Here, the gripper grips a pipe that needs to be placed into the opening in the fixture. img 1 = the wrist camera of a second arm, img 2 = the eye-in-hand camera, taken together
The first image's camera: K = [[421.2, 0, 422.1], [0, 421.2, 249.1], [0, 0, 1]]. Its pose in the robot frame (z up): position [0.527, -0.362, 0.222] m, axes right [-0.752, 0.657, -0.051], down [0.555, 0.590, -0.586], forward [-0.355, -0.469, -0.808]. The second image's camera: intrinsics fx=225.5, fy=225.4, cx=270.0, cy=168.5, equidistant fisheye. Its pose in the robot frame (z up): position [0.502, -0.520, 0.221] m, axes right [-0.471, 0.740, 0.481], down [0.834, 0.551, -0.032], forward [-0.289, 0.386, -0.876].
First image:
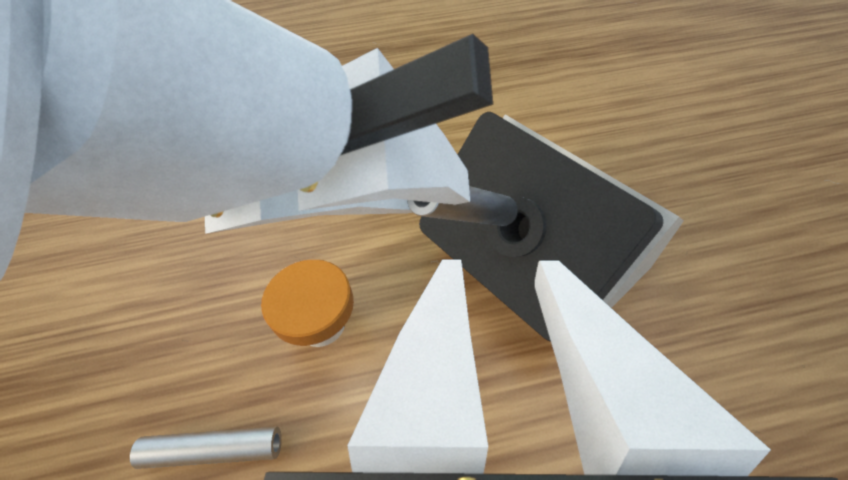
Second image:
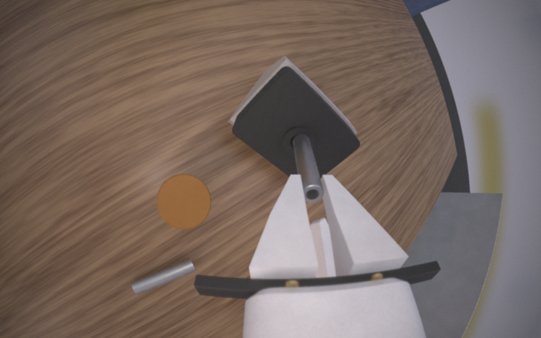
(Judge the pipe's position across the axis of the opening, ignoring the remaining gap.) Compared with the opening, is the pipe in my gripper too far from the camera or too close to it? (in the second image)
It's too close to the camera.
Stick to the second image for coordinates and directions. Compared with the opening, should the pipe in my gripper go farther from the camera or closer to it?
It should go farther from the camera.
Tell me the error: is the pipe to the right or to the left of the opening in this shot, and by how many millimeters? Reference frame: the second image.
To the right, 2 millimeters
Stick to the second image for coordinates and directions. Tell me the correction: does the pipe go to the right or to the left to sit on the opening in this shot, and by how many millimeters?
To the left, 2 millimeters
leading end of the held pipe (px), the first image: [503, 210]
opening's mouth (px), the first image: [513, 226]
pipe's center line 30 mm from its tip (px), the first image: [472, 205]
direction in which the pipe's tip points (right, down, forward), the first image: [0.58, 0.00, 0.82]
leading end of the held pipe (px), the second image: [301, 141]
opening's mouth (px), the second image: [299, 142]
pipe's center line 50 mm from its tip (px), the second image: [309, 178]
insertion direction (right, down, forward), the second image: [0.01, -0.58, 0.81]
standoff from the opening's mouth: 11 mm
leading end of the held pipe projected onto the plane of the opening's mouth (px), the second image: [299, 136]
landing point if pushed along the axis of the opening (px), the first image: [512, 212]
